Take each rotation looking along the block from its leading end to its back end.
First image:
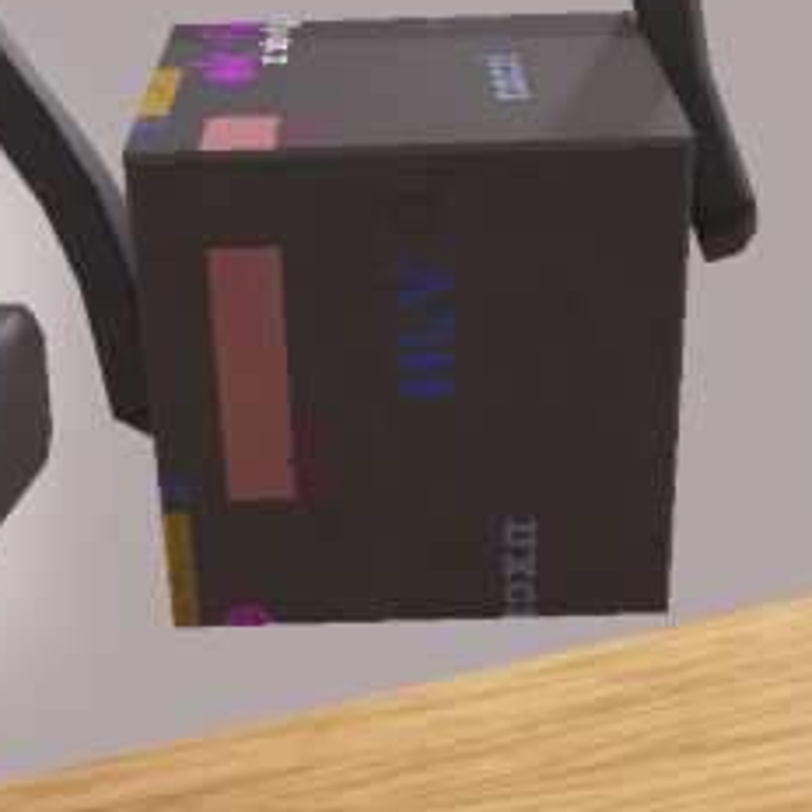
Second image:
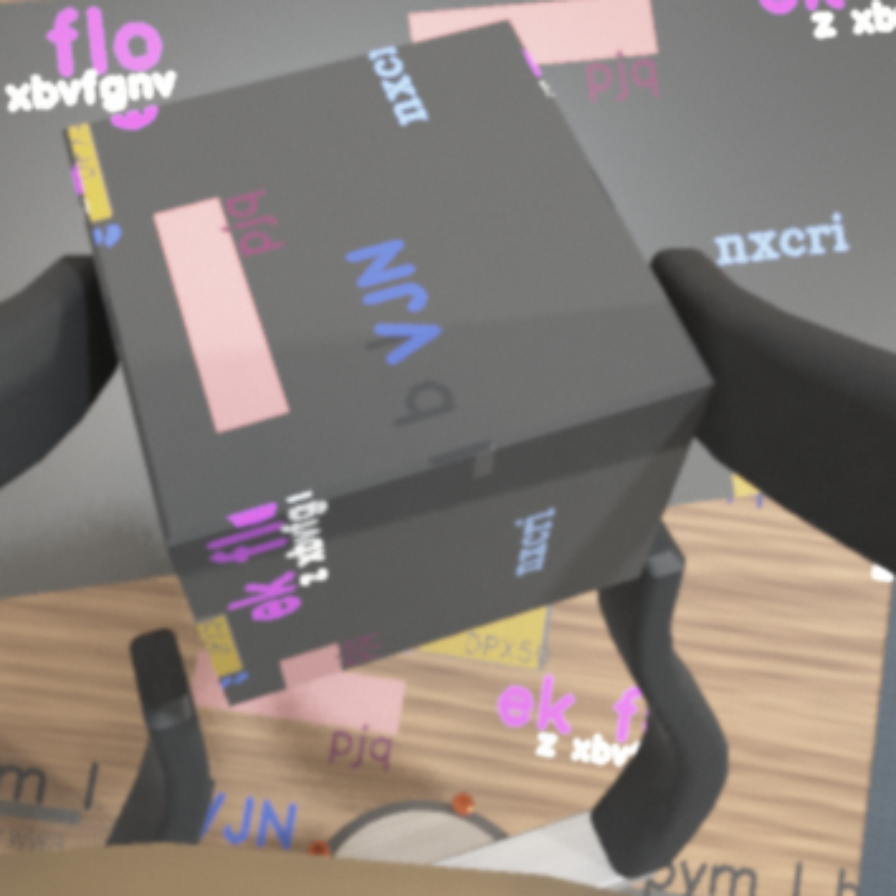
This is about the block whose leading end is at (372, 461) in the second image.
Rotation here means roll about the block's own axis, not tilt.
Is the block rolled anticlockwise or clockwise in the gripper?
clockwise
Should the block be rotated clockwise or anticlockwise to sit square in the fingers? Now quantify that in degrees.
anticlockwise, 18°
